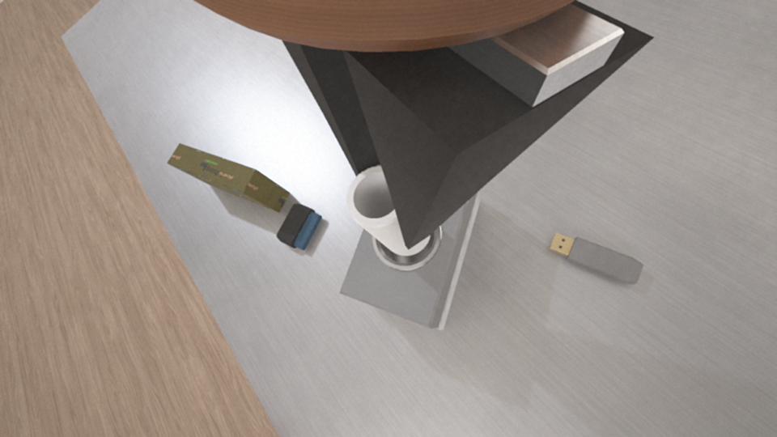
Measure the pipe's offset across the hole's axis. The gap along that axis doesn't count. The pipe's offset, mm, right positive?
1.2 mm

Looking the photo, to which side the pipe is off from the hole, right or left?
Right

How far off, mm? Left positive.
-1.2 mm

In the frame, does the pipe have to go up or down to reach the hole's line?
It has to go down in the frame.
